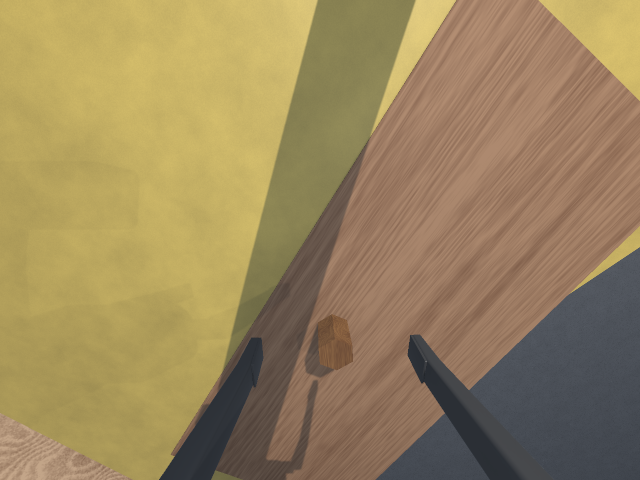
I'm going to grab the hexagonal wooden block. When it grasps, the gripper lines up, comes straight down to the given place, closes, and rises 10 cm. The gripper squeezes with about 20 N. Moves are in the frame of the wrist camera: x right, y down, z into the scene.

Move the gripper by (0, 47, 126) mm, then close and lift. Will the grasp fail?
No

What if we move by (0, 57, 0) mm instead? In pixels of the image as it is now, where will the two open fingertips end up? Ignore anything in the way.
(262, 465) and (408, 460)

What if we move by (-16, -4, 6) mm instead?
(233, 334) and (372, 332)

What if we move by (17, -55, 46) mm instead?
(304, 235) and (408, 235)

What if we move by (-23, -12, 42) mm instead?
(243, 299) and (350, 298)

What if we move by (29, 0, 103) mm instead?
(321, 296) and (397, 295)

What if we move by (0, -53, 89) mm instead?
(287, 238) and (369, 237)

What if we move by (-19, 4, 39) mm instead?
(247, 326) and (357, 324)

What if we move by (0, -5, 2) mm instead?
(264, 335) and (407, 333)
